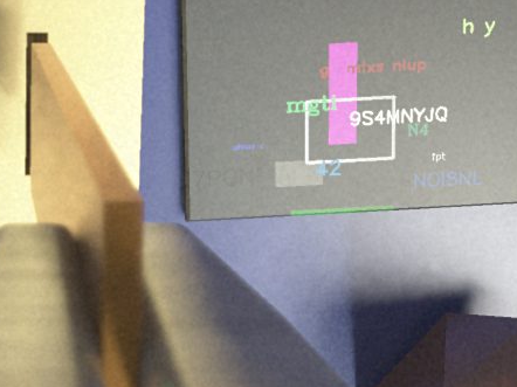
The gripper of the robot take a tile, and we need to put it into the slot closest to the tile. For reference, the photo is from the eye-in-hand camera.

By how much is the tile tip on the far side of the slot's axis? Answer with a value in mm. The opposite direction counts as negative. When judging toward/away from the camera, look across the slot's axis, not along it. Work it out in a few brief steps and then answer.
Tip at [40, 117], slot at [36, 104]
Gap along the axis ≈ 7.8 mm
Pushed straight in, it lands at [36, 103]
Its miss has a component of 1.1 px to the near side
Scale that way ≈ 6.43 px/mm
Offset = 1.1 / 6.43 = 0.2 mm
Answer: -0.2
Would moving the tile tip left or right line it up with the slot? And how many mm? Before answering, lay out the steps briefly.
Tip at [40, 117], slot at [36, 104]
Gap along the axis ≈ 7.8 mm
Pushed straight in, it lands at [36, 103]
Its miss has a component of 0.6 px right
Scale that way ≈ 6.66 px/mm
Offset = 0.6 / 6.66 = 0.1 mm
Answer: 0.1 mm left
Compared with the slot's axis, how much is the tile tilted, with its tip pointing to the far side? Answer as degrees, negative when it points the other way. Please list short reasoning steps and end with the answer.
If it were straight, the tile would be seen about 16° from end-on
It's seen about 12° from end-on
Its back end leans 16 - 12 = 4° to the near side, so its tip points to the far side
Answer: 4
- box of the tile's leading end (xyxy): [30, 42, 50, 191]
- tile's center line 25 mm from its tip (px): [54, 160]
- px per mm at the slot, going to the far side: 6.4
